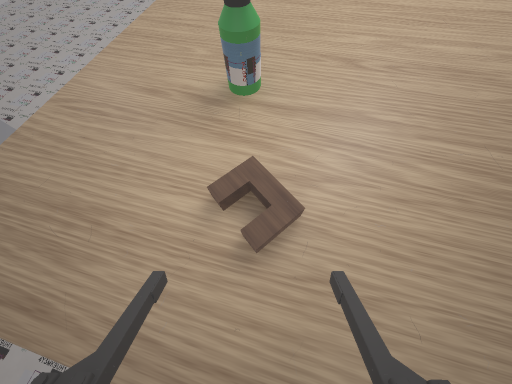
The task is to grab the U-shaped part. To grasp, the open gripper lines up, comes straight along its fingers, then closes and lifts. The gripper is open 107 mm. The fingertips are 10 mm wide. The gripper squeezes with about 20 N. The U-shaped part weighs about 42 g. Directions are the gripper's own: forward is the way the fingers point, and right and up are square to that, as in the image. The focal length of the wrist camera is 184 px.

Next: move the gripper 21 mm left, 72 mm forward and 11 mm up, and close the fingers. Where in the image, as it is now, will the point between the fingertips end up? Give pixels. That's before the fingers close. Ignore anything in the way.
(230, 207)

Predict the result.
A finger hits the U-shaped part on the way in.

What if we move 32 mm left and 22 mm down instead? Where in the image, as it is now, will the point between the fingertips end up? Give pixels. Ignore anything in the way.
(203, 298)

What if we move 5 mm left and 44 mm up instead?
(235, 219)

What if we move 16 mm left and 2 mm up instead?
(222, 274)

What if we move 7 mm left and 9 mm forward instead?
(238, 265)

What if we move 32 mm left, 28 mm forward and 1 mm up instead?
(209, 246)

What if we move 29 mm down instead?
(248, 305)
